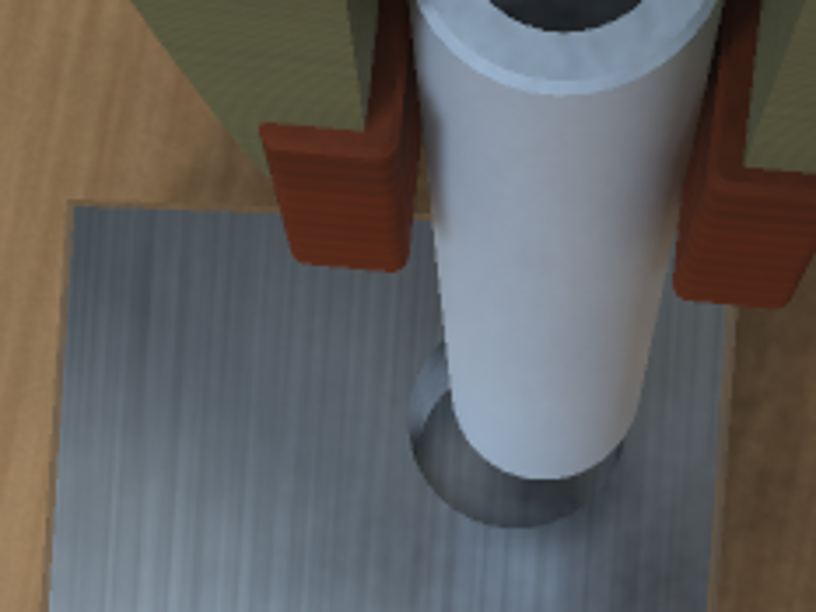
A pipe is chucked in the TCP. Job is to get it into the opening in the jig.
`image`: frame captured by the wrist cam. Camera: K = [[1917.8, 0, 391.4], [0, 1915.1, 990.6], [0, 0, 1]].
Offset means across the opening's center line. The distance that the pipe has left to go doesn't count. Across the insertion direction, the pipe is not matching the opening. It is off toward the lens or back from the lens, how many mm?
Toward the lens, 1 mm.
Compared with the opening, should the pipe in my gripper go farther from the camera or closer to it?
It should go farther from the camera.
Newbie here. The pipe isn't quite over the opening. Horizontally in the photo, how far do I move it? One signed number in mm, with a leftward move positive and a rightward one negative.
+3 mm
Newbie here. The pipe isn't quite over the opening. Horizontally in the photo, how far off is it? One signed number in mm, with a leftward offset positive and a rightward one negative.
-3 mm
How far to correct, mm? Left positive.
3 mm
